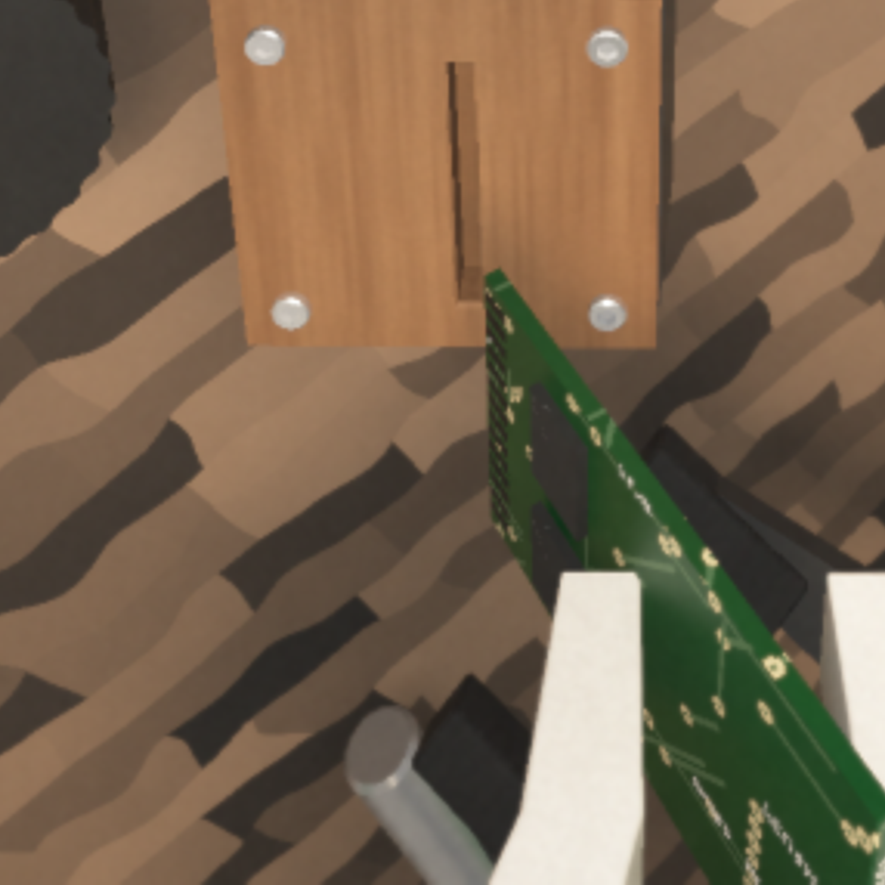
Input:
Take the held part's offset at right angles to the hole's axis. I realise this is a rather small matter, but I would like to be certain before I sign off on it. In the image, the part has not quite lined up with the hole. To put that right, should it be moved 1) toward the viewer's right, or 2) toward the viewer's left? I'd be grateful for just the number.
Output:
2
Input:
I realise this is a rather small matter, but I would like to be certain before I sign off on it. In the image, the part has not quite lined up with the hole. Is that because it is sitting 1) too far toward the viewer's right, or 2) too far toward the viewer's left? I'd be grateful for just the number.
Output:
1
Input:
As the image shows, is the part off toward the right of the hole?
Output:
Yes
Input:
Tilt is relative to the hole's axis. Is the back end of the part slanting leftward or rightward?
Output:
It slants rightward.
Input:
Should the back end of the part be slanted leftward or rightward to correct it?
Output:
It should be slanted leftward.
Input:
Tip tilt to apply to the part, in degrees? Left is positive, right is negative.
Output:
-33.5°
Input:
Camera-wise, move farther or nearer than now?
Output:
Nearer
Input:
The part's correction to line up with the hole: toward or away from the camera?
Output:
Toward
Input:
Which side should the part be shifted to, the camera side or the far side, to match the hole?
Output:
The camera side, 4 mm.
